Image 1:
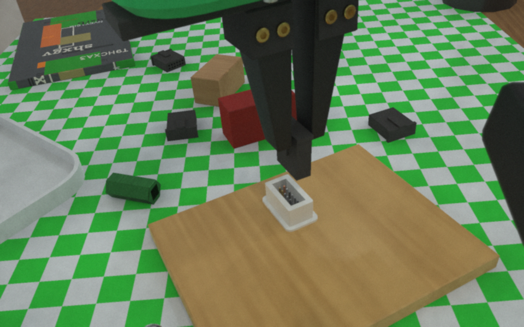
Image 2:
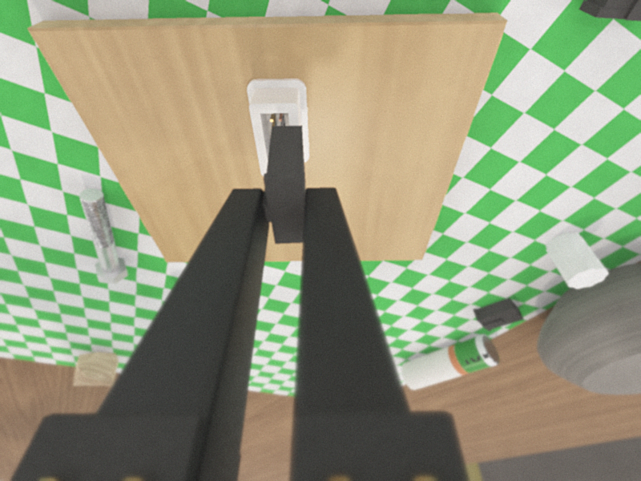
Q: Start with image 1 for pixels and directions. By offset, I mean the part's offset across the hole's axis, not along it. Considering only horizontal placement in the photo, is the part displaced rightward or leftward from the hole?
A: It's displaced rightward.

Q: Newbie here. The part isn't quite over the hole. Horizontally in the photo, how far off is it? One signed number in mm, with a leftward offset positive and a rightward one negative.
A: -2.8 mm

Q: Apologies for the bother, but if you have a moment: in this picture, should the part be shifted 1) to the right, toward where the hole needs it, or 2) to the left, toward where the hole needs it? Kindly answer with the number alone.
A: 2

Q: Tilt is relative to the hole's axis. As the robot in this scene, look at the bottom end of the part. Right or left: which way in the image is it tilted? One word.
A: left

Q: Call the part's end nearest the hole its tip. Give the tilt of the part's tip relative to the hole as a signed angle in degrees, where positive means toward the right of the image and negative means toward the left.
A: -2.1°

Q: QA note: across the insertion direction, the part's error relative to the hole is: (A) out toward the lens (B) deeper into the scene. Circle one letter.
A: B

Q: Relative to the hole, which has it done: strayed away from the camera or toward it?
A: away
